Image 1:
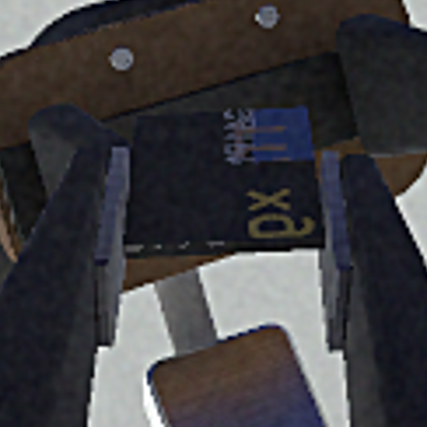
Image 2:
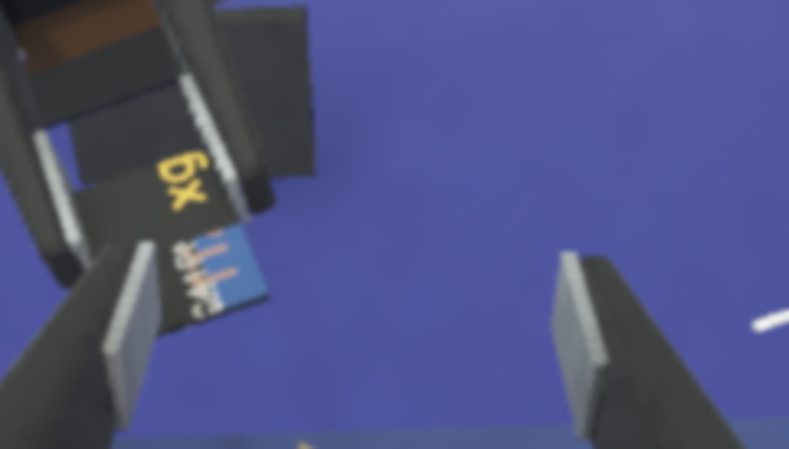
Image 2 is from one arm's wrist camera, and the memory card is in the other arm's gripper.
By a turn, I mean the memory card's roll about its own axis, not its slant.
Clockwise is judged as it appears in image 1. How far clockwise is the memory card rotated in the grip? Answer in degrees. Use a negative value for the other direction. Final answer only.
-4

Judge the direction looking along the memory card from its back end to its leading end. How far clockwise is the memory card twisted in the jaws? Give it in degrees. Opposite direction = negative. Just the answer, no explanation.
-4

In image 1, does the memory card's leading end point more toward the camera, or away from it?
Away
